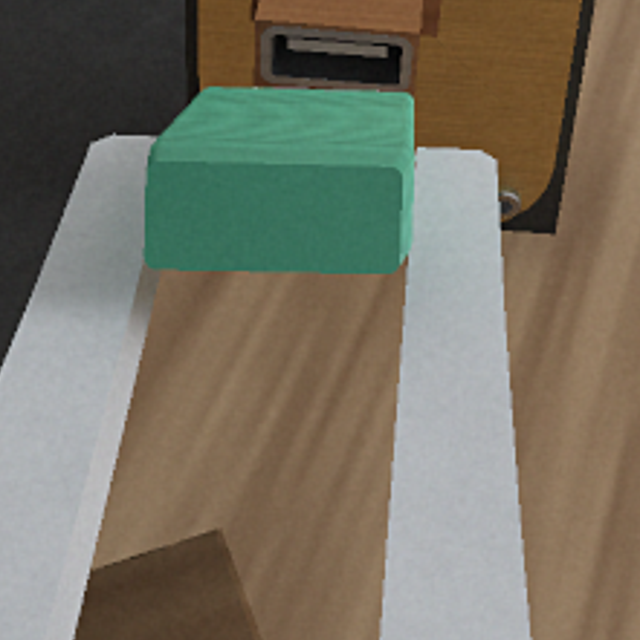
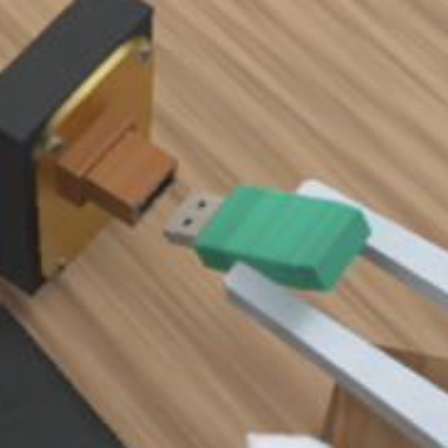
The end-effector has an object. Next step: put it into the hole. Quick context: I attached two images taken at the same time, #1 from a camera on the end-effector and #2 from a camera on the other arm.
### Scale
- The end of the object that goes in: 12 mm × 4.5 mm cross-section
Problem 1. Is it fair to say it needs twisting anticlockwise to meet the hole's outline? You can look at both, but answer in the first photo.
No
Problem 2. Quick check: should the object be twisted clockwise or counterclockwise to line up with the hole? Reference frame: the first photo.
clockwise
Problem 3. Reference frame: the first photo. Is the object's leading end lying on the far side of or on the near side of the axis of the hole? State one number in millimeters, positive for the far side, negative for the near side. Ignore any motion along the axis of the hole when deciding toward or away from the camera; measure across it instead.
0.5
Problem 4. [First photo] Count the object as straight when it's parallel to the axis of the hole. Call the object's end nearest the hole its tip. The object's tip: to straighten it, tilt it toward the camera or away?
Toward, by 32°.
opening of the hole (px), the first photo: (336, 60)
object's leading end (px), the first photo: (315, 112)
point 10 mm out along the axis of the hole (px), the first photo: (326, 127)
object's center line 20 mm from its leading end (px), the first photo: (299, 150)
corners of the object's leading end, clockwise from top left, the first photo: (251, 86), (380, 90), (378, 137), (249, 134)
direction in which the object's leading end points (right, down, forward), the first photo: [-0.06, -0.06, 1.00]
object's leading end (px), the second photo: (179, 216)
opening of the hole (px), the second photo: (155, 194)
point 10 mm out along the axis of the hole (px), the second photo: (192, 217)
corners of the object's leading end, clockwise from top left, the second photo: (191, 190), (199, 204), (168, 243), (159, 229)
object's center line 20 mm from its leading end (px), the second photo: (249, 231)
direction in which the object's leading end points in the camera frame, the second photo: [-0.64, -0.16, 0.76]
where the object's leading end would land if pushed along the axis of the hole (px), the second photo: (151, 198)
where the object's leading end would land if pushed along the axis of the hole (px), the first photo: (322, 62)
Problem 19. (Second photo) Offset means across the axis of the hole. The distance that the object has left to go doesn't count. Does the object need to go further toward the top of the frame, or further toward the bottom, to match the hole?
Further toward the top
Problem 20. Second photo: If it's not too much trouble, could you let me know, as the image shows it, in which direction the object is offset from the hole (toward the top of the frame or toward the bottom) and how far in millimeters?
Toward the bottom of the frame, 1.3 mm
